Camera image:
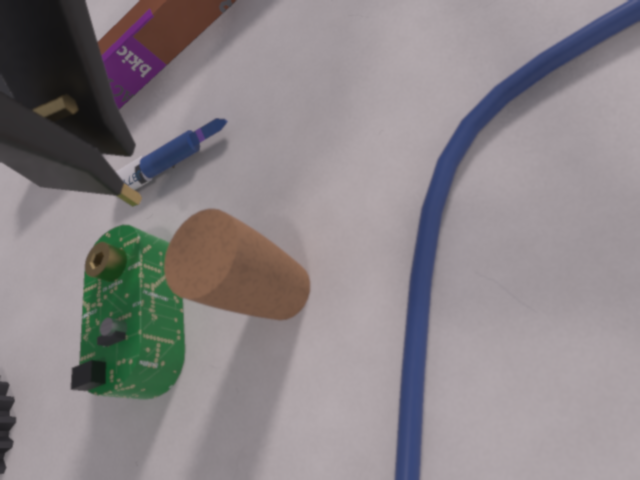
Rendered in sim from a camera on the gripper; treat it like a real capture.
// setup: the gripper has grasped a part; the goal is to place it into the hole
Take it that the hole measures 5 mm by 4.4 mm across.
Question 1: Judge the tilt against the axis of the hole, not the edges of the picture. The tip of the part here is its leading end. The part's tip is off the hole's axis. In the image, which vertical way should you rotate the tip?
Up
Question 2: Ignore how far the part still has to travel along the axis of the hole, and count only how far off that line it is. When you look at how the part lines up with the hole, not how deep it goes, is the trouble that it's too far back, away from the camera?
No
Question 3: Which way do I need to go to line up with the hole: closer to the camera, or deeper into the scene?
Deeper into the scene.
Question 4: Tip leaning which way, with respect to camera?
Away from the camera.
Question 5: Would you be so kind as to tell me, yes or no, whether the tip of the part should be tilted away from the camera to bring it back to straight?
No
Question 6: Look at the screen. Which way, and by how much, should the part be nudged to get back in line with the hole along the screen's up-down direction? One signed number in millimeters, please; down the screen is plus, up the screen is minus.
+19.8 mm
